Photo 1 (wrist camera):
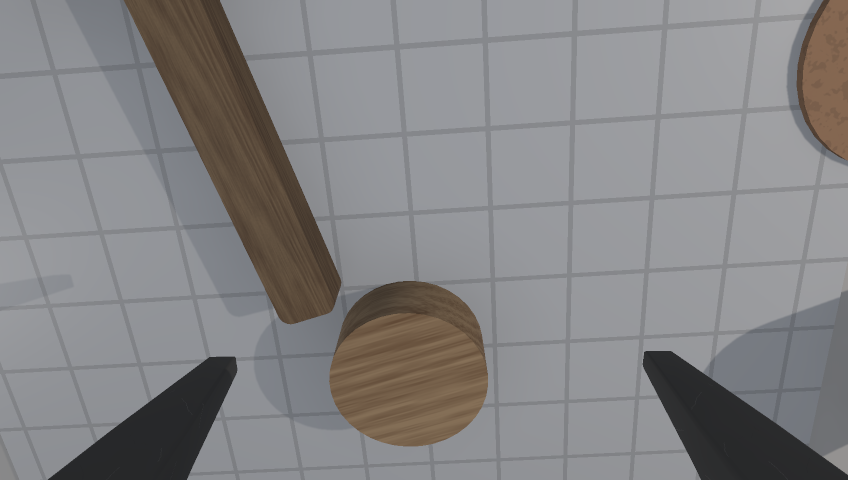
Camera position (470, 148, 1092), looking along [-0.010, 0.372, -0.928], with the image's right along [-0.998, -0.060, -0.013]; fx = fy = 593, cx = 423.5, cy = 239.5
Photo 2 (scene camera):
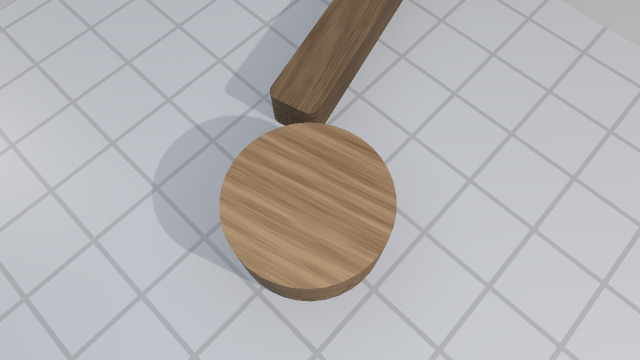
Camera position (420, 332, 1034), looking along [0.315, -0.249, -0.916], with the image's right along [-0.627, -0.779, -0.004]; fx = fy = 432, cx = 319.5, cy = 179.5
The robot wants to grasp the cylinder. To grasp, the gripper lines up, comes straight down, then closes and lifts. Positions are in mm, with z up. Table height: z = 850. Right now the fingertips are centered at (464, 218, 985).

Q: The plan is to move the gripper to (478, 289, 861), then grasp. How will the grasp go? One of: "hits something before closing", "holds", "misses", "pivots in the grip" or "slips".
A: holds
